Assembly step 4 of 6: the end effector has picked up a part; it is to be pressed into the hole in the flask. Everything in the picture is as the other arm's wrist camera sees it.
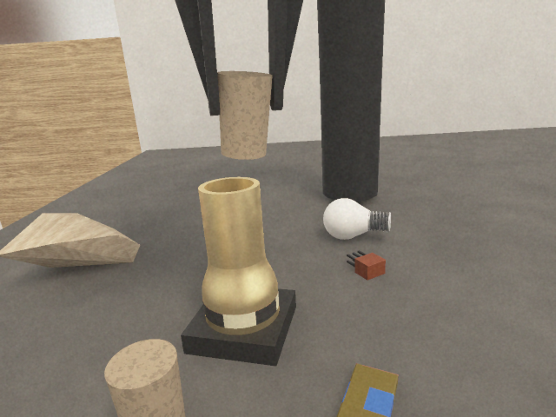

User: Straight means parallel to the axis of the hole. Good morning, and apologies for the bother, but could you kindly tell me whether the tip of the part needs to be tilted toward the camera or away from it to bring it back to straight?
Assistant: Toward
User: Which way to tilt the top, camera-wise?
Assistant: Away from the camera.
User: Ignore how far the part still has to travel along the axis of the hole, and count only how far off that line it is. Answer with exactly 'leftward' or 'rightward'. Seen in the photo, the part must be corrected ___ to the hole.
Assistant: leftward
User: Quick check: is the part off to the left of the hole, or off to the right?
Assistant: It's off to the right.
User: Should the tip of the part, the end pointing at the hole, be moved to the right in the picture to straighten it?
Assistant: Yes
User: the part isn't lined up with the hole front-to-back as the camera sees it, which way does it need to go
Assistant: forward, toward the camera
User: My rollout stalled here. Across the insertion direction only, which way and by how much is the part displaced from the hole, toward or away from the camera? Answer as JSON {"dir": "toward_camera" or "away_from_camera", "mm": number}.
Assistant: {"dir": "away_from_camera", "mm": 9}
